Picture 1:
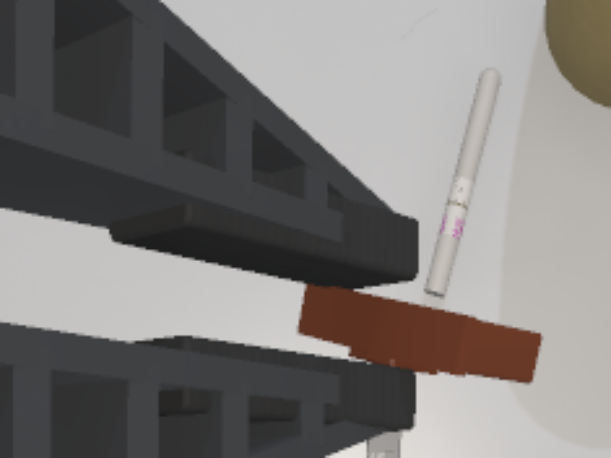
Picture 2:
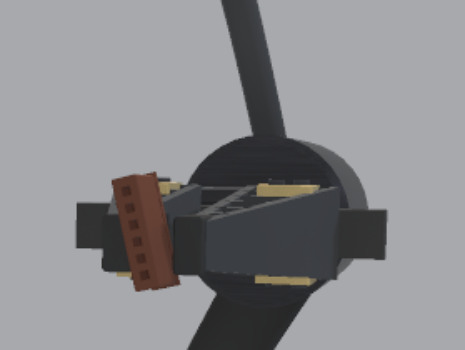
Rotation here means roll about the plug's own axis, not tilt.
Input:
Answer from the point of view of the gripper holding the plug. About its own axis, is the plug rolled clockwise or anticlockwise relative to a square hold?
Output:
Clockwise
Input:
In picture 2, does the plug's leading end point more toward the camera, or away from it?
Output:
Toward
